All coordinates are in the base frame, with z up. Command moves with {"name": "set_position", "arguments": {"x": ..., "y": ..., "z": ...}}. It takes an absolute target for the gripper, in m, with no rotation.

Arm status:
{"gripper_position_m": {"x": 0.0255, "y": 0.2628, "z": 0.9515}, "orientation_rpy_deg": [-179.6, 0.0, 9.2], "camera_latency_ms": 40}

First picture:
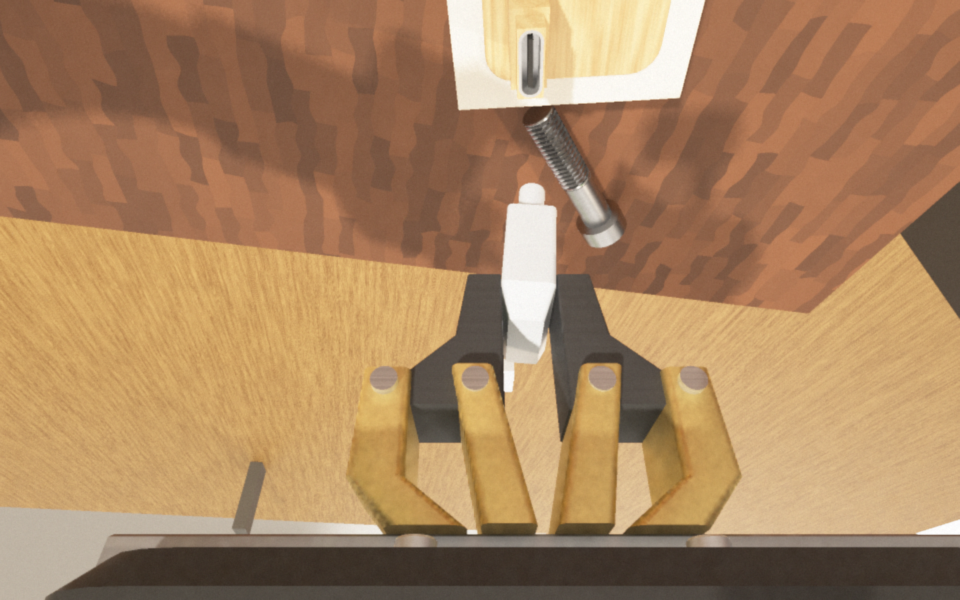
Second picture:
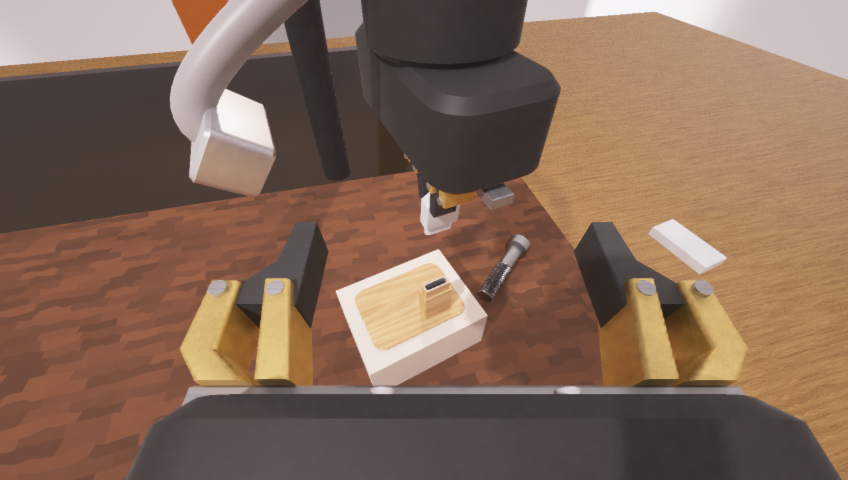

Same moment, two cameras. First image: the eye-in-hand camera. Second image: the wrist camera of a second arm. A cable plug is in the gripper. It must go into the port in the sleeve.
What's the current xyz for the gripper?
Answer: {"x": 0.0255, "y": 0.2628, "z": 0.9515}
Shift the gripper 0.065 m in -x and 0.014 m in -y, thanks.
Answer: {"name": "set_position", "arguments": {"x": -0.0395, "y": 0.2488, "z": 0.9515}}
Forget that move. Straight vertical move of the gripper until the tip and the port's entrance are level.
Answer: {"name": "set_position", "arguments": {"x": 0.0255, "y": 0.2628, "z": 0.8742}}
